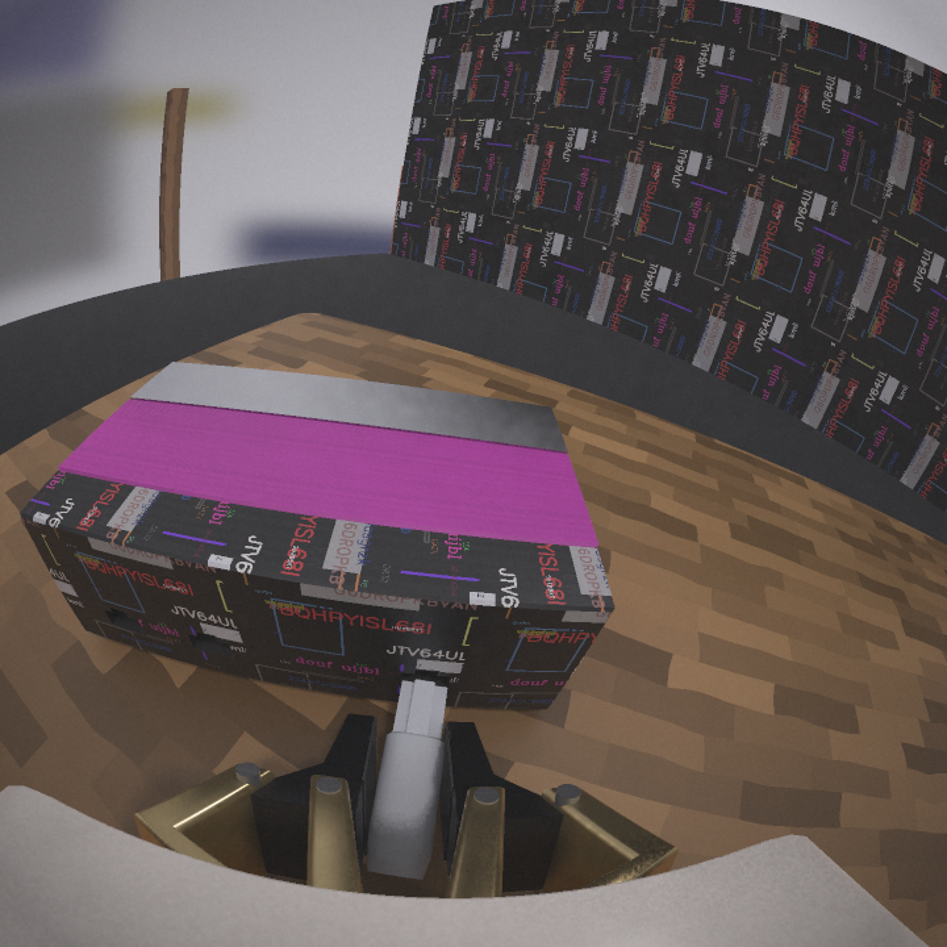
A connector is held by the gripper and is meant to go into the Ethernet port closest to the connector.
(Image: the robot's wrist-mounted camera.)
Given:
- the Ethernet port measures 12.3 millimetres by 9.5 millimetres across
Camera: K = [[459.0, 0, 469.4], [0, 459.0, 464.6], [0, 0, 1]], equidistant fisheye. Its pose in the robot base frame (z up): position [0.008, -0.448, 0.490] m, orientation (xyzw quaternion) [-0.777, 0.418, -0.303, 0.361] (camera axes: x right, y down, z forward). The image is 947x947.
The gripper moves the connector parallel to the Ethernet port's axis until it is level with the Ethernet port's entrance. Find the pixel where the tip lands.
(424, 685)
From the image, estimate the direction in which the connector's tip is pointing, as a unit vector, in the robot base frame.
[0.91, 0.40, 0.08]
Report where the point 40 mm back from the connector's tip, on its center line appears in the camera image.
(401, 836)
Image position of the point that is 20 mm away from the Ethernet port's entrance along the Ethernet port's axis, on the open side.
(421, 752)
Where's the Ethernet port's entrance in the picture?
(424, 681)
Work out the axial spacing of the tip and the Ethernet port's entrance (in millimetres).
1 mm
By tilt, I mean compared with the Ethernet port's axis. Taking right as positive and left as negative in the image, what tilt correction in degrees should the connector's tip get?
-6°
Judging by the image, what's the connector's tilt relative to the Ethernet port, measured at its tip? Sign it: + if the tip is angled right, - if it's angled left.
6°
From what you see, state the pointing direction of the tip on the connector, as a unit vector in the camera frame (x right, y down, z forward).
[0.09, -0.61, 0.78]
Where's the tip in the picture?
(424, 688)
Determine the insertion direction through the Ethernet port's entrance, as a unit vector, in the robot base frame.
[0.87, 0.49, 0.00]
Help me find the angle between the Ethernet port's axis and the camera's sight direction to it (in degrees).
62 degrees
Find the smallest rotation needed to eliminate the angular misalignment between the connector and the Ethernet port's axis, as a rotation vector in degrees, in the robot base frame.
[-2, 4, 6]
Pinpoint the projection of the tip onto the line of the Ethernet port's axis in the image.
(424, 684)
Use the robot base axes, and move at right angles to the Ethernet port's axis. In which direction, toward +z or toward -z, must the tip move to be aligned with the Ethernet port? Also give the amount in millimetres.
+z, 2 mm
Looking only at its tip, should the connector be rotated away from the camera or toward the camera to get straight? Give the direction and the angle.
Away from the camera, 4°
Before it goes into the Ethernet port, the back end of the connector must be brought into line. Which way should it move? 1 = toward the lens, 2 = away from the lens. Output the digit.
1
